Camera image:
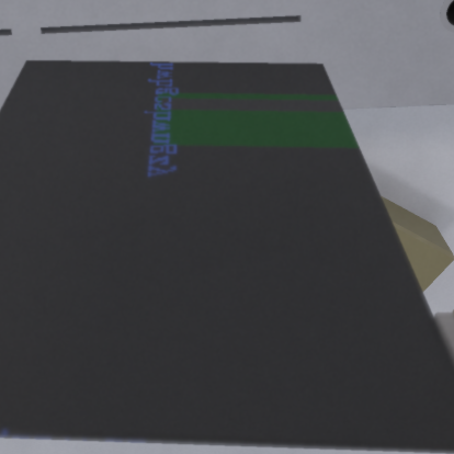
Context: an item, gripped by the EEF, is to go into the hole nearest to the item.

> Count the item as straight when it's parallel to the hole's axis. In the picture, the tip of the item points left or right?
right

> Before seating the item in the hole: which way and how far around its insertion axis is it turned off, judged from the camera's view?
clockwise 2°

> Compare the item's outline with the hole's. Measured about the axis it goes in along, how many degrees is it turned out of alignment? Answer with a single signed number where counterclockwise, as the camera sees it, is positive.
-2 degrees
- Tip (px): (173, 63)
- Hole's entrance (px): (170, 24)
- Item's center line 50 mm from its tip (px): (166, 208)
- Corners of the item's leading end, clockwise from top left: (34, 59), (314, 62), (314, 67), (34, 64)
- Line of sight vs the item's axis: 21 degrees
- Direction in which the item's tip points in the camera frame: [0.05, -0.49, 0.87]
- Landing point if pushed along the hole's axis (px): (170, 24)
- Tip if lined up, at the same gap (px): (173, 63)
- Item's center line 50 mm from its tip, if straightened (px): (184, 208)
